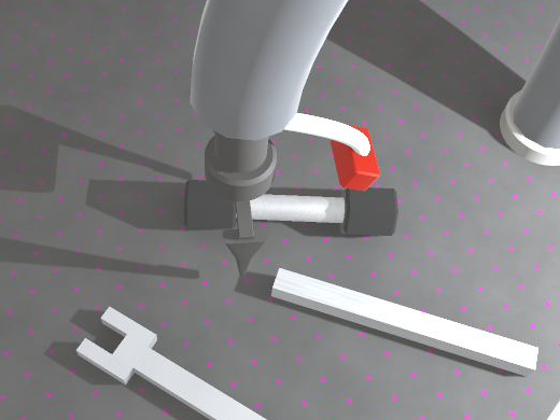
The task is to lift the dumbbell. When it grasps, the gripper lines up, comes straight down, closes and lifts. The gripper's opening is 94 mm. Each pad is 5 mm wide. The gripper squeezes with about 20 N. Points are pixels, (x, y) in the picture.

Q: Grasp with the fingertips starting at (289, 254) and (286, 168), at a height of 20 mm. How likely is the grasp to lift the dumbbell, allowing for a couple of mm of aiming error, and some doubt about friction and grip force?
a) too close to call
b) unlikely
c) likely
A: c
